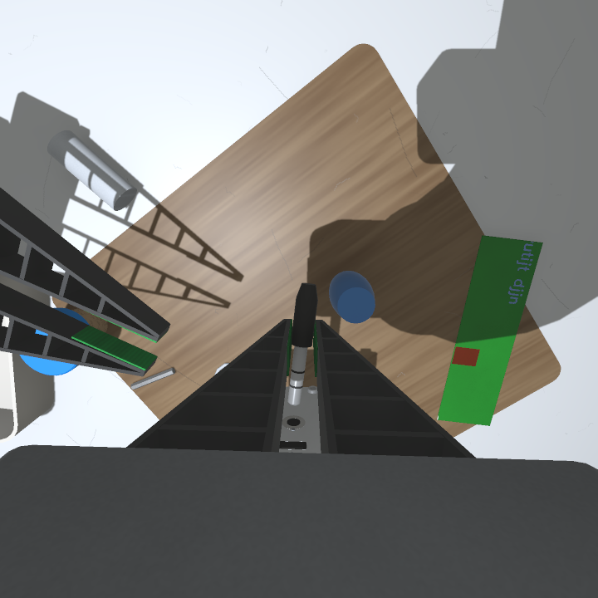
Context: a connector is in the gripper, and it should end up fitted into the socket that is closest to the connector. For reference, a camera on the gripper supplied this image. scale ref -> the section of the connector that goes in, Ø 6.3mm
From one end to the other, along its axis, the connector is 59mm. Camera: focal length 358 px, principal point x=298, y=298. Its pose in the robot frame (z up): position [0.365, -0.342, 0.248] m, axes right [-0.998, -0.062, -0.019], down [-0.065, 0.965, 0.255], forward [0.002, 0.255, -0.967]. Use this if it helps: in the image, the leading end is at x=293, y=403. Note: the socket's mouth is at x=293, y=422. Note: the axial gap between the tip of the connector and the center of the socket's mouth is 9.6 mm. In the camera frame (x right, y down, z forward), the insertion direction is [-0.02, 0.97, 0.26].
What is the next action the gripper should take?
Swing the connector's rear end 5.7° left and 6.3° towards the camera, pivoting on its leading end. Shift the connector 0.1 cm towards the camera. Then guide it straight in.

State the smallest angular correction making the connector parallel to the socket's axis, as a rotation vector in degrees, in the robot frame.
[-6, 0, 6]

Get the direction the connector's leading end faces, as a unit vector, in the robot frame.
[0.06, 0.99, 0.11]

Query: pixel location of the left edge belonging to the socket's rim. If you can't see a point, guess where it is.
x=286, y=422

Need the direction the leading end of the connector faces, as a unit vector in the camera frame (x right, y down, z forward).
[-0.12, 0.98, 0.15]

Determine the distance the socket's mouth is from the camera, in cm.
18.6 cm

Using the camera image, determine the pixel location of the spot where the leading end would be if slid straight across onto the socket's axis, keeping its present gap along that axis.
x=293, y=404

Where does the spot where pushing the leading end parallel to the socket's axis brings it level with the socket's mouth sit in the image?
x=293, y=420
